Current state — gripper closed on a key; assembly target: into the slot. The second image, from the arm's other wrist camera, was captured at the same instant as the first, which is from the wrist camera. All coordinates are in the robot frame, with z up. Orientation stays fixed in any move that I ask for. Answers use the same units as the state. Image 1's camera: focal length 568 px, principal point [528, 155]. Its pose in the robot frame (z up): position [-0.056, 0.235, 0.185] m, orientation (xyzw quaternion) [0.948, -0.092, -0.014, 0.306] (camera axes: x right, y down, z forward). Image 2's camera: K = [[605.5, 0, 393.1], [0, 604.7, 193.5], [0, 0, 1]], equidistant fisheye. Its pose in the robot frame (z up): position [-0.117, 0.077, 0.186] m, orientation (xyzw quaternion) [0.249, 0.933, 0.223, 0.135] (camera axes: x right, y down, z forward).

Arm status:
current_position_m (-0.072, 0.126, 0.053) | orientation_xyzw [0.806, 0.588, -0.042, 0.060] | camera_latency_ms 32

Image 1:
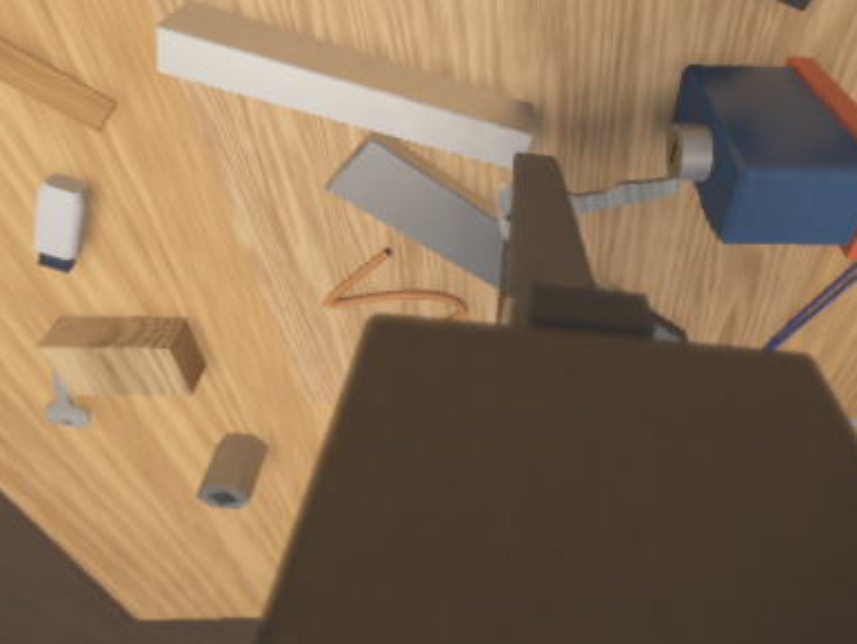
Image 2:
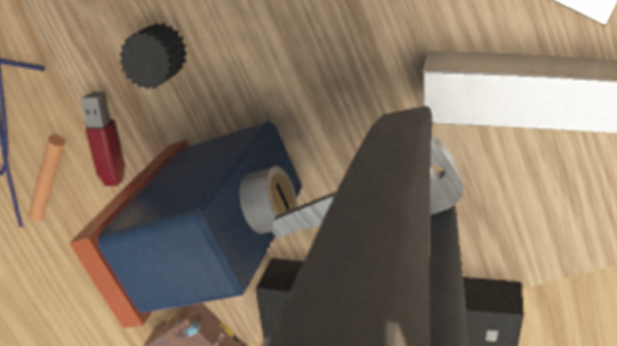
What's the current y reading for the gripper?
0.126

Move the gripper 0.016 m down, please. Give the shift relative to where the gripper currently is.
(0.000, 0.000, -0.016)

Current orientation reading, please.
[0.806, 0.588, -0.042, 0.060]
